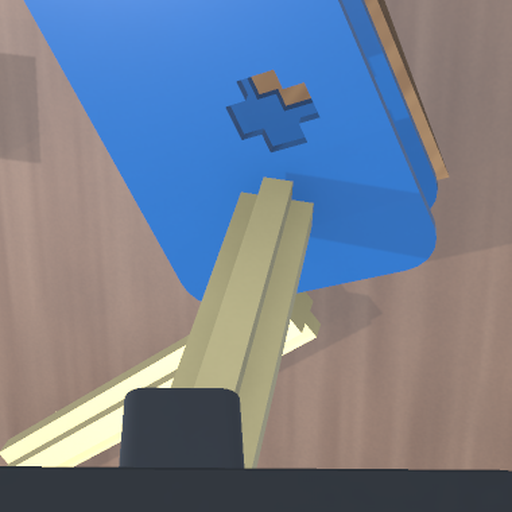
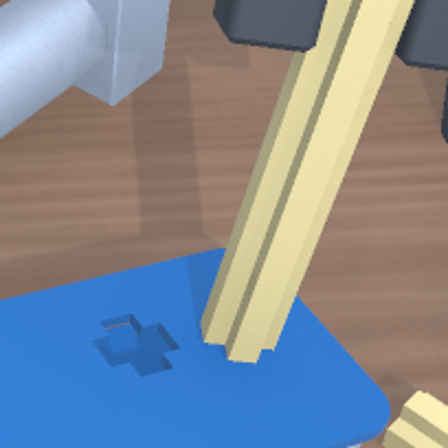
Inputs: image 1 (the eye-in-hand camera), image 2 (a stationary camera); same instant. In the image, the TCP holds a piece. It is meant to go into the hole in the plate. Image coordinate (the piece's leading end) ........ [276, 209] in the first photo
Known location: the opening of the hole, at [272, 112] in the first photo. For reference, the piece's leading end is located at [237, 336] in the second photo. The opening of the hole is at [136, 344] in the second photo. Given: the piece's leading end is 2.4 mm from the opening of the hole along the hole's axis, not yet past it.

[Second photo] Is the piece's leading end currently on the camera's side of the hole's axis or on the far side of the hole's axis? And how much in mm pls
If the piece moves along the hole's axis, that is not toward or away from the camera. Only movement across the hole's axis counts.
far side, 7 mm

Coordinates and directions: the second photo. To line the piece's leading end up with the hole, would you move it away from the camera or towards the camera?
towards

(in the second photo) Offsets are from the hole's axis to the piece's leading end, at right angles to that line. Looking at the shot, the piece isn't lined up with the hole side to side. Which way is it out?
Right

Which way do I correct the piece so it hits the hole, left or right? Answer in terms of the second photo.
left

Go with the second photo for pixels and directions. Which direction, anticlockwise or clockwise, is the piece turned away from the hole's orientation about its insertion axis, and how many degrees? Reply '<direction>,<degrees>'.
clockwise,27

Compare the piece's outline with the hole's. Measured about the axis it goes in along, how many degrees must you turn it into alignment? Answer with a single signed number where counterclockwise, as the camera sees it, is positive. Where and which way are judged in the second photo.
+27 degrees
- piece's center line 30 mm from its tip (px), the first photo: [240, 333]
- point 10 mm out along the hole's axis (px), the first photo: [261, 143]
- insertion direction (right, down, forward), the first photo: [0.25, -0.47, 0.85]
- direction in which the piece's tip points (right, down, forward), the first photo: [0.26, -0.47, 0.85]
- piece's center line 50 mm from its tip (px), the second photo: [328, 91]
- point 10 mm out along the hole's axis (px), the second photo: [149, 300]
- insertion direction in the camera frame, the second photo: [-0.16, 0.72, 0.67]
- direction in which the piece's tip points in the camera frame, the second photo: [-0.16, 0.72, 0.68]
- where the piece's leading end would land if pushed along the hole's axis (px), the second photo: [233, 346]
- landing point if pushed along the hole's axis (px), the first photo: [278, 201]

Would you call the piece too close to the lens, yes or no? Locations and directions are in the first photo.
No

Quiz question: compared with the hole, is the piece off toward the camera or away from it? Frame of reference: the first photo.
Away from it
